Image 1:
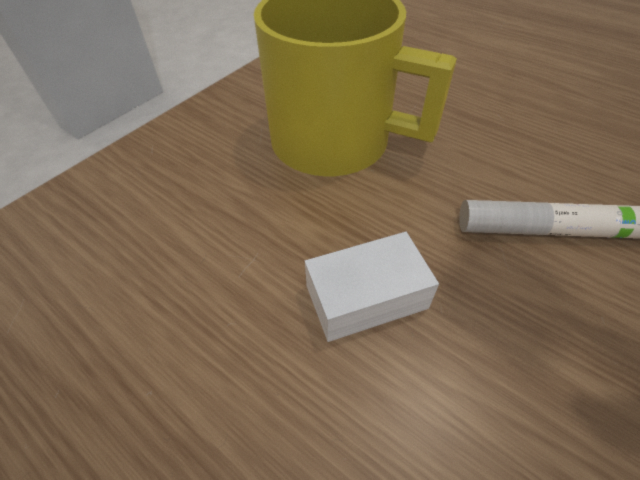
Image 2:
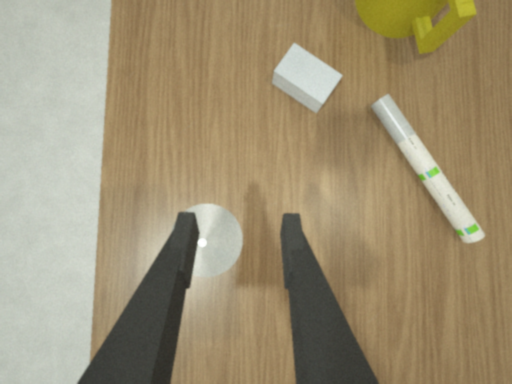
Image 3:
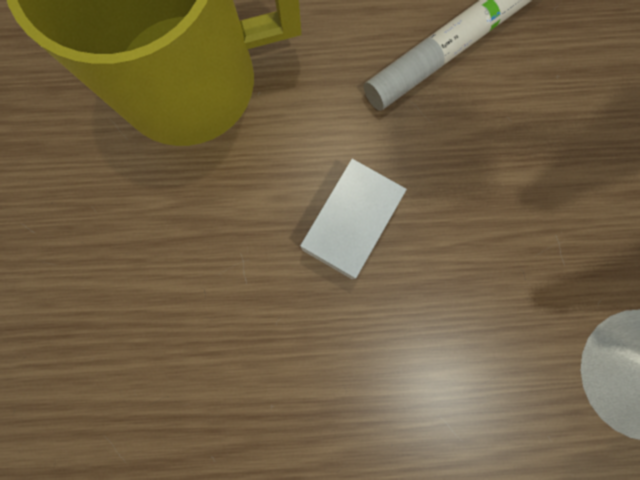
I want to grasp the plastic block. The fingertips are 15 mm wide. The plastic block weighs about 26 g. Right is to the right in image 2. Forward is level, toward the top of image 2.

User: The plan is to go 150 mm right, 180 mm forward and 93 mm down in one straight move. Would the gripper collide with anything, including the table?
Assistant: Yes.
